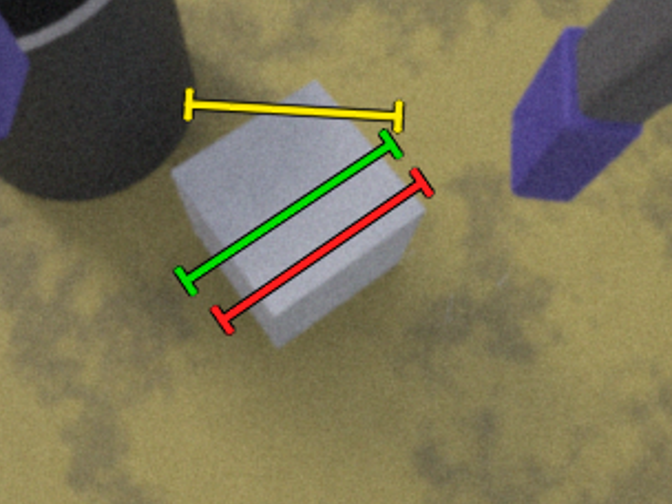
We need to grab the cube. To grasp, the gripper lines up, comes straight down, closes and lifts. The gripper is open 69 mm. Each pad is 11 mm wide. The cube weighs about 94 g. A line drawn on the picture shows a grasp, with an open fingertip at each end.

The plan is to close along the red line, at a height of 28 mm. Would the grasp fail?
No
